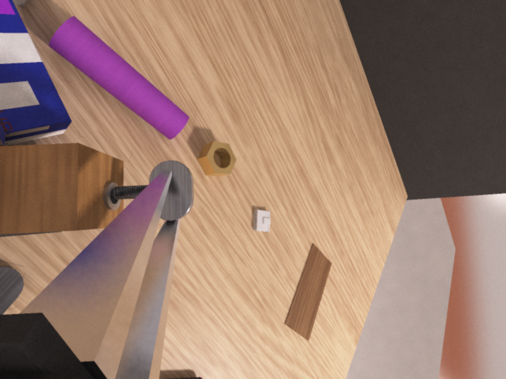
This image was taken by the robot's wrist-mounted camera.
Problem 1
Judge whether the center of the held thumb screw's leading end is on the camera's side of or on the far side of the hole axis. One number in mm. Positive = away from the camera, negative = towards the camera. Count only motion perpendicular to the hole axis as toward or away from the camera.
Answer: +2
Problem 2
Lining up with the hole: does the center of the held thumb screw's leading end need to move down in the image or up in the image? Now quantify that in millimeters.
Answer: Down, 2 mm
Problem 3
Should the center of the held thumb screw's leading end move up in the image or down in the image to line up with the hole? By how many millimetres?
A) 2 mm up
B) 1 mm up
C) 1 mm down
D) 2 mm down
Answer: D
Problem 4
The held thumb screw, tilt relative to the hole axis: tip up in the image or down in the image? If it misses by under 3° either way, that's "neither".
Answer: neither
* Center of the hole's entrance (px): (114, 196)
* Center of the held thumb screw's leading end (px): (116, 192)
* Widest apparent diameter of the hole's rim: 16 px
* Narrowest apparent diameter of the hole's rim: 8 px
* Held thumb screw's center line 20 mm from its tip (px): (151, 191)
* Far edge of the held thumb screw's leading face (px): (119, 192)
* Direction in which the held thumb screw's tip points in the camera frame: [-1.00, 0.05, -0.01]
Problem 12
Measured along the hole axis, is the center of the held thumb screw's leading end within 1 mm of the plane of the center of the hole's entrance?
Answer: Yes
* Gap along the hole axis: 0 mm
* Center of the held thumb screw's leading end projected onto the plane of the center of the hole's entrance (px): (116, 192)
